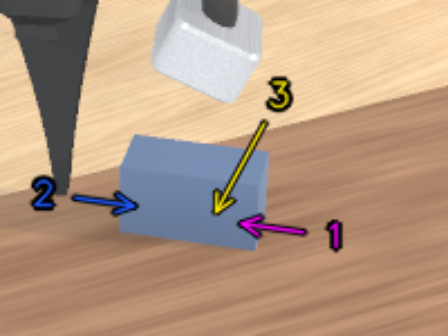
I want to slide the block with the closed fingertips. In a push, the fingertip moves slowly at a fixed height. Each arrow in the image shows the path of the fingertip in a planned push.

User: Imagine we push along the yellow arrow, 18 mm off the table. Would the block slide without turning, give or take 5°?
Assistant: No
